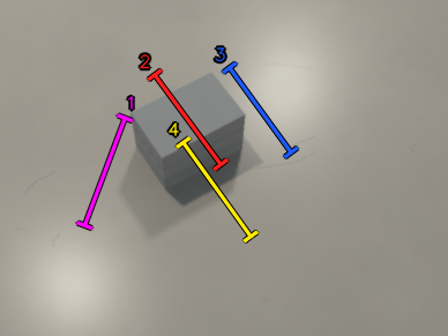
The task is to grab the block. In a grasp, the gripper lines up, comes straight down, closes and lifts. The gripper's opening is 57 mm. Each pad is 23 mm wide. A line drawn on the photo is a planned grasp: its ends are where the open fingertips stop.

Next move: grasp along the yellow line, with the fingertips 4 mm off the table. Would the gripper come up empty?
Yes.
